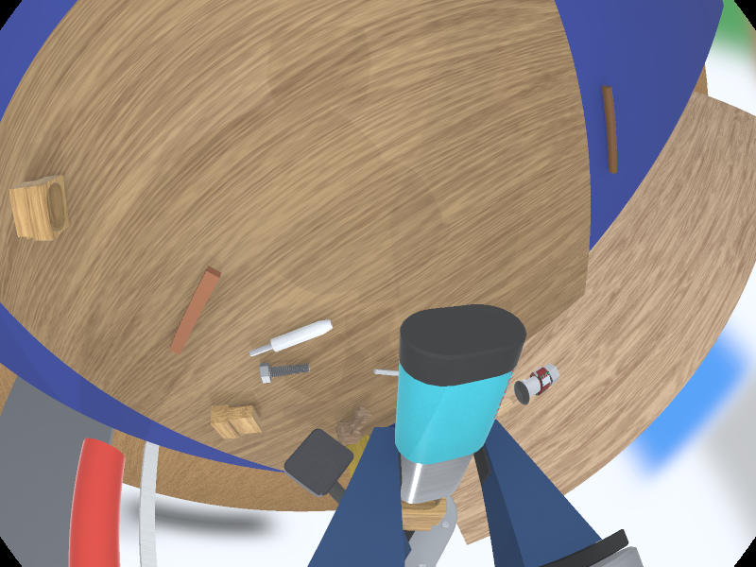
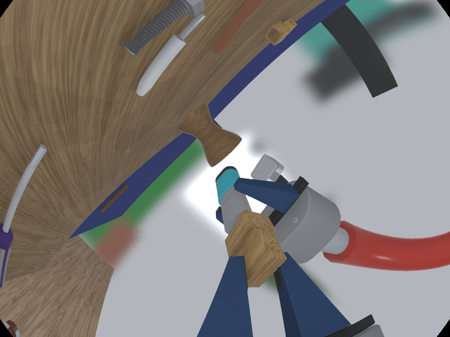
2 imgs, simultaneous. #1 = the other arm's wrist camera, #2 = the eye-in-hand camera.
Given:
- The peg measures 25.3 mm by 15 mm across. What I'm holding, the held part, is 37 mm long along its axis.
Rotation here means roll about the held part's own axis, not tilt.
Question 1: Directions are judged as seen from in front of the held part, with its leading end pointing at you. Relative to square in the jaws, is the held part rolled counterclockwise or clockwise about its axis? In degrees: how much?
23.9° counterclockwise
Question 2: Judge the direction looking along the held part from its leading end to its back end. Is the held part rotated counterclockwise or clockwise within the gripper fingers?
Counterclockwise
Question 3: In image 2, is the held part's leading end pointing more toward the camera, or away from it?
Away
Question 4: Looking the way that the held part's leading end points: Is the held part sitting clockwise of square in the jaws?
Yes
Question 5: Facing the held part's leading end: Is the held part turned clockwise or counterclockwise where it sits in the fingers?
Counterclockwise
